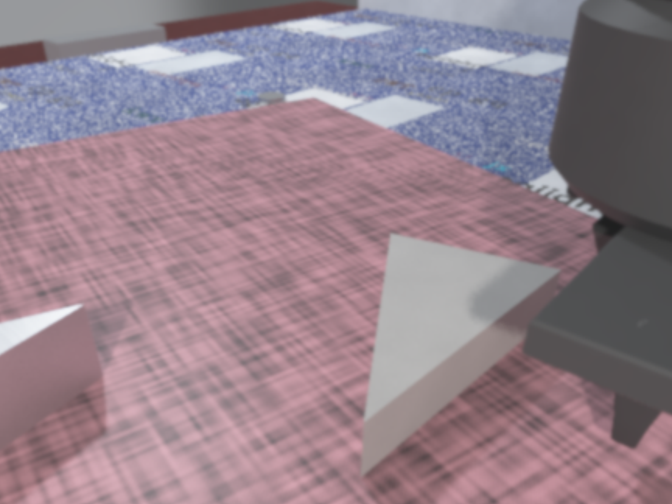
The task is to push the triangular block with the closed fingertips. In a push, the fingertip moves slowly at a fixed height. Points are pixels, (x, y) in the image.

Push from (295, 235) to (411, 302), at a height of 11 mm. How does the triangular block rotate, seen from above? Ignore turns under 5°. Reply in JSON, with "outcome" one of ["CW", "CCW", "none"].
{"outcome": "CW"}
